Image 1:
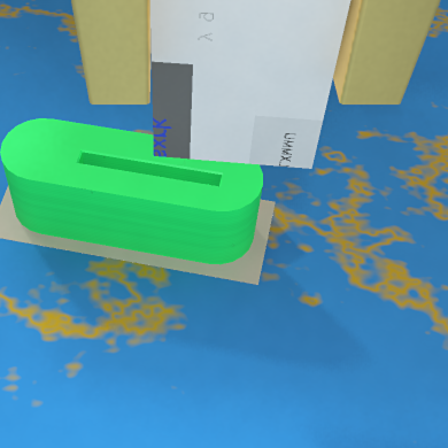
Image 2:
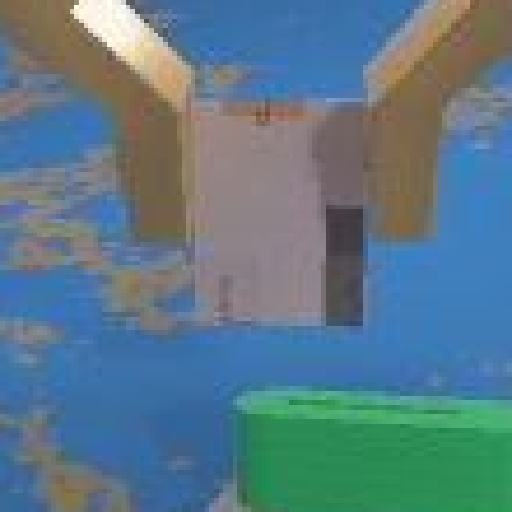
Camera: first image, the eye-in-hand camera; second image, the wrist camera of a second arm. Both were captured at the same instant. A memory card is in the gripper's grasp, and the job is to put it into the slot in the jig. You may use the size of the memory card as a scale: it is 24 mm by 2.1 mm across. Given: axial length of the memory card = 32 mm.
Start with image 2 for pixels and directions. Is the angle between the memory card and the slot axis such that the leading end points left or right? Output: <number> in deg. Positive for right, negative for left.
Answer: -1
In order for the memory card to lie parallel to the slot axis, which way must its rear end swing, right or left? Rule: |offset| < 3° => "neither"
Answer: neither
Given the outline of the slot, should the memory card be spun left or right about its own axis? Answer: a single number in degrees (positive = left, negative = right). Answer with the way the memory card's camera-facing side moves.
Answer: 5
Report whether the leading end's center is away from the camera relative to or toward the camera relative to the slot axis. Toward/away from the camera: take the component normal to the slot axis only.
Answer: Away
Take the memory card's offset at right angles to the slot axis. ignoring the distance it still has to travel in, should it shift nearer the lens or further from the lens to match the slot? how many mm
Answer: nearer the lens, 7.7 mm
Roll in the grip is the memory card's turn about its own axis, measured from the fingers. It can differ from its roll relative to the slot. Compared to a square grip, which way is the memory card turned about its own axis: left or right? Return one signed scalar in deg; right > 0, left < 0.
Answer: -7
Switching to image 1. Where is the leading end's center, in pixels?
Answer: (232, 158)
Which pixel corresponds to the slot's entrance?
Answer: (149, 167)
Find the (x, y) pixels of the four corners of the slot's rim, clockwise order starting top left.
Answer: (82, 150), (222, 173), (219, 185), (78, 161)
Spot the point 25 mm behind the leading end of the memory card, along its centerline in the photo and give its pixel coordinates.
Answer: (247, 7)
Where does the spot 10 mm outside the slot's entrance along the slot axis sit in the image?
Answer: (148, 122)
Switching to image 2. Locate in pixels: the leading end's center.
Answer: (280, 322)
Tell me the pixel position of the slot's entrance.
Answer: (371, 406)
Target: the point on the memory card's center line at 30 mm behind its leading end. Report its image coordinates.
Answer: (279, 112)
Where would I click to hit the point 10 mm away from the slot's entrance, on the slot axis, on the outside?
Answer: (372, 336)
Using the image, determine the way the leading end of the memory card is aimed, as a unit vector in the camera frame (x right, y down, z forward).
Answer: [0.02, 0.96, 0.29]
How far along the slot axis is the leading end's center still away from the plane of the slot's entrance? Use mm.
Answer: 10.2 mm
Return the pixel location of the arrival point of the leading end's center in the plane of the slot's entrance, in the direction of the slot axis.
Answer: (280, 391)
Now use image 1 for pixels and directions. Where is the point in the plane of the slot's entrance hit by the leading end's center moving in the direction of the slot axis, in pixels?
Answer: (227, 203)
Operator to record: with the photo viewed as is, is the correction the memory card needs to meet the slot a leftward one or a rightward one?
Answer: Leftward
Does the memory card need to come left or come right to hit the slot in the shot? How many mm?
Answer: Left, 13.2 mm
